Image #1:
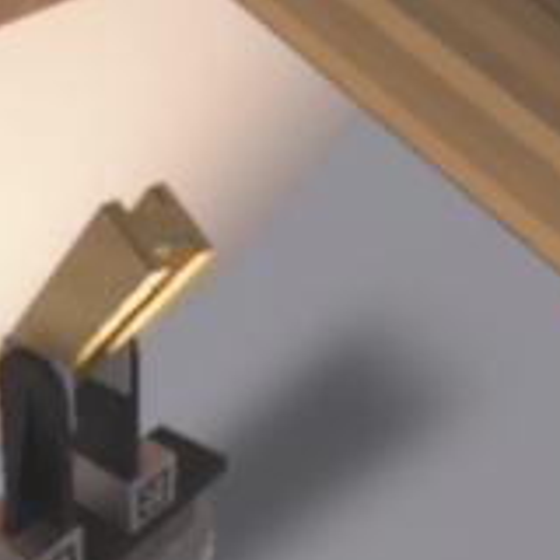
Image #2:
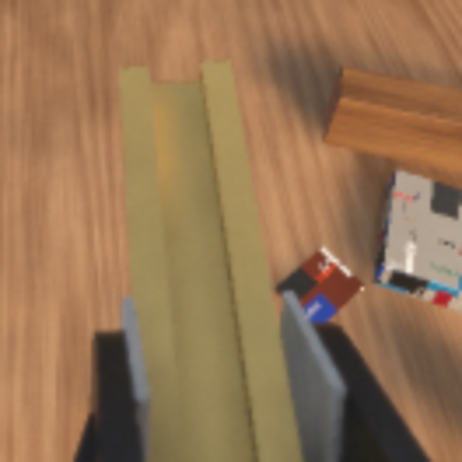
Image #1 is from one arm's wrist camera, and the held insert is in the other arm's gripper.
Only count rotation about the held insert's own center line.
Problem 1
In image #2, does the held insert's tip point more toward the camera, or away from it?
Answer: away
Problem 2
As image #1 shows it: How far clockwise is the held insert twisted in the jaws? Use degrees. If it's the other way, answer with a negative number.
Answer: +7
